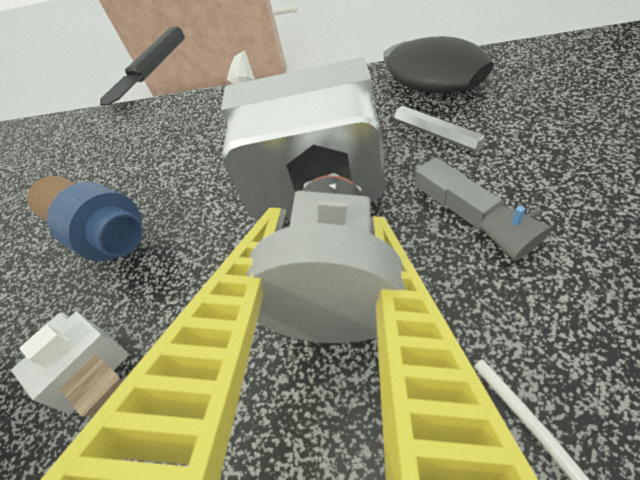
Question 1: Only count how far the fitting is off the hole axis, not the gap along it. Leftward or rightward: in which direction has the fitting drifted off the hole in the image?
Rightward
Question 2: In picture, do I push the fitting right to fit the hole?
No
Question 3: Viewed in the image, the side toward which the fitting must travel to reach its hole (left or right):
Left
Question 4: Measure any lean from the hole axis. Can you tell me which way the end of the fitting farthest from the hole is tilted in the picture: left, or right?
Left
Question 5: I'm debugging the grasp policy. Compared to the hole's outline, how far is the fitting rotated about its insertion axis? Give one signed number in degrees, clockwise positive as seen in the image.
13°
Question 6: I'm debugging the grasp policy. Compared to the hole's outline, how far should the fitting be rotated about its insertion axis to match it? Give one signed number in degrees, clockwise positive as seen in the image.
-13°
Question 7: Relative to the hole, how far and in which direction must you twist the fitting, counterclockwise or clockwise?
Twist it 13° counterclockwise.
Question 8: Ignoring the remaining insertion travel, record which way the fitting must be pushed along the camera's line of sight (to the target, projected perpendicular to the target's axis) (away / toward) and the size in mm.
Toward, 2 mm
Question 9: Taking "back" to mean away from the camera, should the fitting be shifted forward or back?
forward
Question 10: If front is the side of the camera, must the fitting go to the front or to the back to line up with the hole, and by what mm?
To the front, 2 mm.
